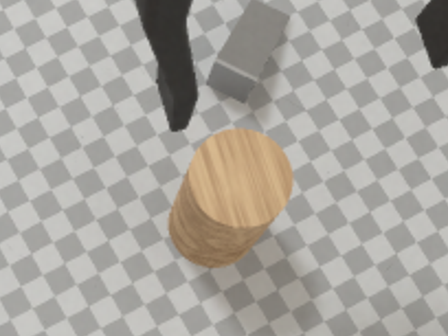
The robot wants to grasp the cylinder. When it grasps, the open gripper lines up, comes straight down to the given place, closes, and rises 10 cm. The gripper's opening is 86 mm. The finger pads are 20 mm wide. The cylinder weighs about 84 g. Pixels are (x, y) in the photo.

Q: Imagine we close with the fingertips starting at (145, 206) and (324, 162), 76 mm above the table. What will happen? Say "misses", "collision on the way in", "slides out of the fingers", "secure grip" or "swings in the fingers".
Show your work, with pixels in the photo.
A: Way in: clear.
The fingers overlap it by 3 mm from their tips.
Width at the pads: 47 mm
Once gripped, the pads press on it head-on.
Weight: about 84 g
Center of mass: (225, 203), 2 mm horizontally from the middle of where it's gripped
The pads can hold that.
Answer: secure grip
